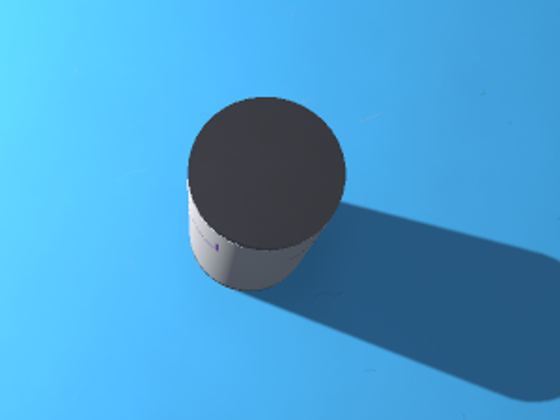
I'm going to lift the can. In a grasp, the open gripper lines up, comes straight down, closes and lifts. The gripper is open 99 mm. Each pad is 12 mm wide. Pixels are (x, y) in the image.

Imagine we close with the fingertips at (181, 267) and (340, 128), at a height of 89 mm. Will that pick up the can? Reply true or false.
true
